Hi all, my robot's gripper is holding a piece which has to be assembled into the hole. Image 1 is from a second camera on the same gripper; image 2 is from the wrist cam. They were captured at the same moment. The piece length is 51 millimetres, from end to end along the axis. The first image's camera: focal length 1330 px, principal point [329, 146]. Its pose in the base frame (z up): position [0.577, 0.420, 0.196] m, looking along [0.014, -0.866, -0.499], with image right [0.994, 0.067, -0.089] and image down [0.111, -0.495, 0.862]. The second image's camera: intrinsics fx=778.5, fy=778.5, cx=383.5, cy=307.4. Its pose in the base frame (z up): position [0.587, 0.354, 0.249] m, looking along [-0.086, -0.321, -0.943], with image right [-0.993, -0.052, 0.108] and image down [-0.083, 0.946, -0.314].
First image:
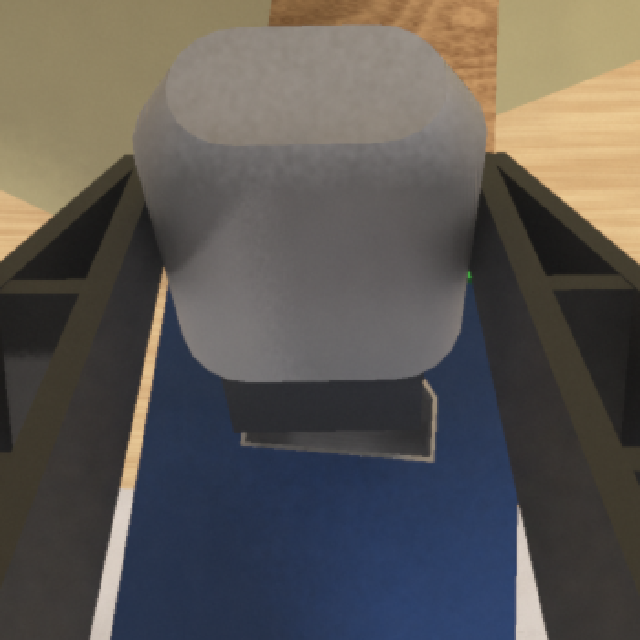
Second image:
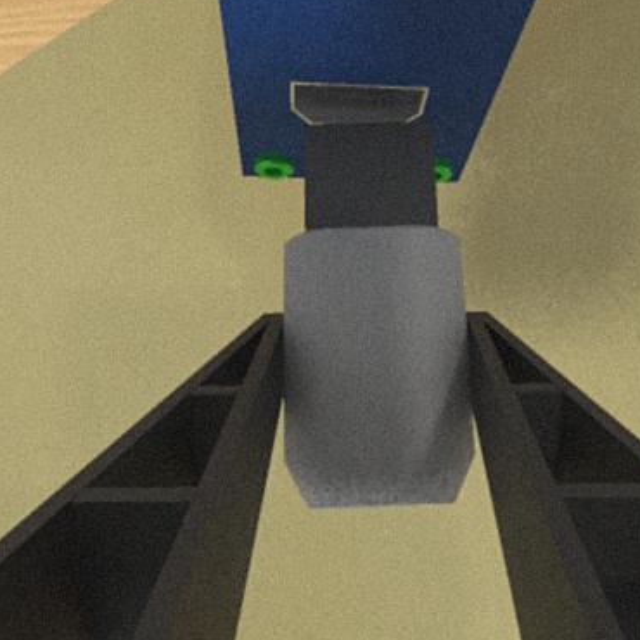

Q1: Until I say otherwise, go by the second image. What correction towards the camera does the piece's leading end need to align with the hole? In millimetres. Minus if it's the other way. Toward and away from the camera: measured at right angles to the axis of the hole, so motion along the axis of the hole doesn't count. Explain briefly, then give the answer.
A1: The second image: tip at [368, 138], hole at [357, 106]
The first image: tip at [326, 386], hole at [341, 401]
Let g be the gap along the axis, d the offset away from the second image's camera, and s the offset to the right in the second image
s ≈ 1.5 mm
In the second image it looks 4.4 mm out along the axis: 0.84 g + 0.54 d = 4.4
In the first image it looks 1.4 mm out along the axis: 0.33 g + 0.94 d = 1.4
Solving: g = 5.5 mm, d = -0.5 mm
Answer: -0.5
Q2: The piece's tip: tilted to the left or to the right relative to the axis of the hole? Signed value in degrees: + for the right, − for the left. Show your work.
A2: Tip at [368, 138]
50 mm back along its center line: [381, 494]
If it were straight, that would be at [375, 493]
The difference has a component of 5.3 px to the right
At about 7.98 px/mm, that's 5.3 / 7.98 = 0.7 mm
Its back end leans asin(0.7 / 50) = 1° that way, so its tip points to the left
Answer: -1
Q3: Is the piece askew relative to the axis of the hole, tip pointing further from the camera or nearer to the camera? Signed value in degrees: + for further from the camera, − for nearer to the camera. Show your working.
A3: If it were straight, the piece would be seen about 59° from end-on
It's seen about 62° from end-on
Its back end leans 62 - 59 = 3° further from the camera, so its tip points nearer to the camera
Answer: -3
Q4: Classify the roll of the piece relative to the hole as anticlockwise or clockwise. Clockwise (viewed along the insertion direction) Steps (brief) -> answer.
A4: Across its tip, its midline runs from [306, 140] to [430, 136]
Matched to the hole, that would run from [306, 137] to [429, 139]
So it's rolled about 6° anticlockwise
Answer: anticlockwise
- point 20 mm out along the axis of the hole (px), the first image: [341, 325]
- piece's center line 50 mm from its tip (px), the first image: [307, 96]
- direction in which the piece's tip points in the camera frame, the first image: [0.02, 0.54, 0.84]
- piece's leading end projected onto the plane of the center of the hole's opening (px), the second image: [367, 104]
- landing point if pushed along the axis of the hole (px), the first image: [326, 405]
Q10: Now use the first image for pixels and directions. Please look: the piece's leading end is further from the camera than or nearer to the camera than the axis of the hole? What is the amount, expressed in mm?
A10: nearer, 0.4 mm
